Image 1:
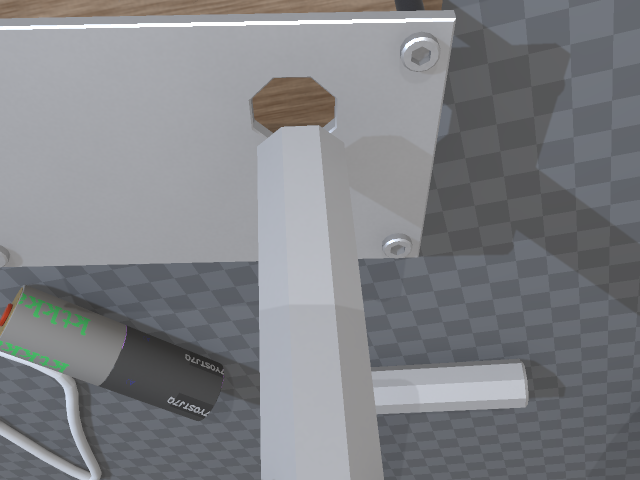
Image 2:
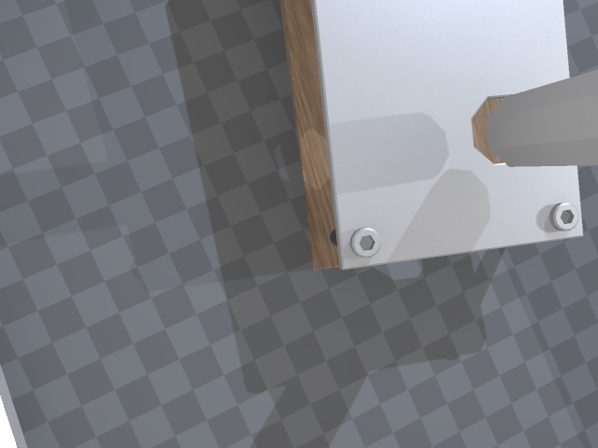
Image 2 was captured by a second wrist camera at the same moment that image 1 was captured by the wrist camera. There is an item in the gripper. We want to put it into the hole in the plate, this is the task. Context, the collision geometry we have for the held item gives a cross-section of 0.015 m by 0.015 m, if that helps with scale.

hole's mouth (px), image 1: (293, 114)
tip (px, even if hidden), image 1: (300, 152)
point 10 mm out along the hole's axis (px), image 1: (293, 149)
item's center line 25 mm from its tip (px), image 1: (308, 271)
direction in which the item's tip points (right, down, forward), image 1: [-0.07, -0.81, 0.58]
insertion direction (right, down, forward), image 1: [-0.03, -0.74, 0.67]
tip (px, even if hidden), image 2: (518, 131)
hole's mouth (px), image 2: (503, 129)
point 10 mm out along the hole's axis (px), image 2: (527, 124)
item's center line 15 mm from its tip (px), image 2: (552, 125)
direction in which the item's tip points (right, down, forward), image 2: [-0.08, -0.09, 0.99]
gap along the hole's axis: 9 mm
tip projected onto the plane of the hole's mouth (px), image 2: (497, 135)
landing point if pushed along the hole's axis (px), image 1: (300, 121)

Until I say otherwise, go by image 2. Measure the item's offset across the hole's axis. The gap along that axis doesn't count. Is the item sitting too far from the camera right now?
No

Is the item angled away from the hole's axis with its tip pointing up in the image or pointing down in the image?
up

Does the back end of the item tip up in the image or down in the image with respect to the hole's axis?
down

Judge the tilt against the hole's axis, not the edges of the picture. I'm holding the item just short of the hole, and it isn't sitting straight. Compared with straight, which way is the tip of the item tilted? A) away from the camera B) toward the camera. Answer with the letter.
A

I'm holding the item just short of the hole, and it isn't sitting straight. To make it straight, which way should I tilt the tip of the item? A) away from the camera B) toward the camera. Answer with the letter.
B
